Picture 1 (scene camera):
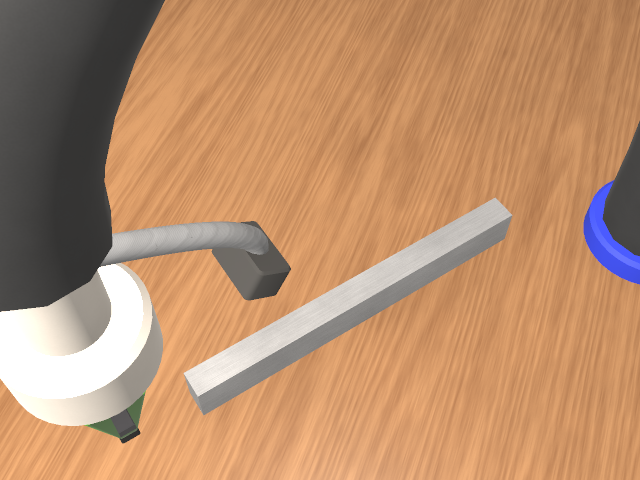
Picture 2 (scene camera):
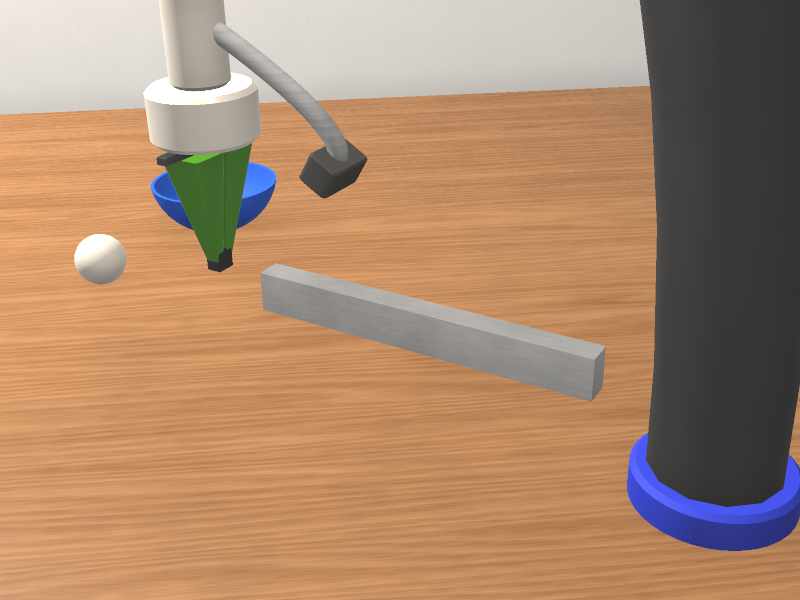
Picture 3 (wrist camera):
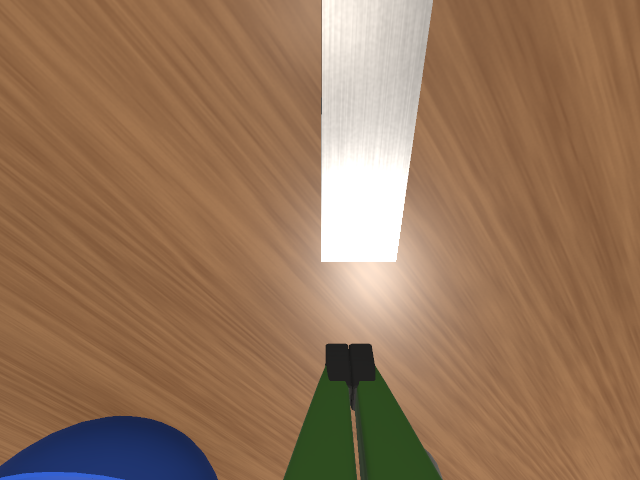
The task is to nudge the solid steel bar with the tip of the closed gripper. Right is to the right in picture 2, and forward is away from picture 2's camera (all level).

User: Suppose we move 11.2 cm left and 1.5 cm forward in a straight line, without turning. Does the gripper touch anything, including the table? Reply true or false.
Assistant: true
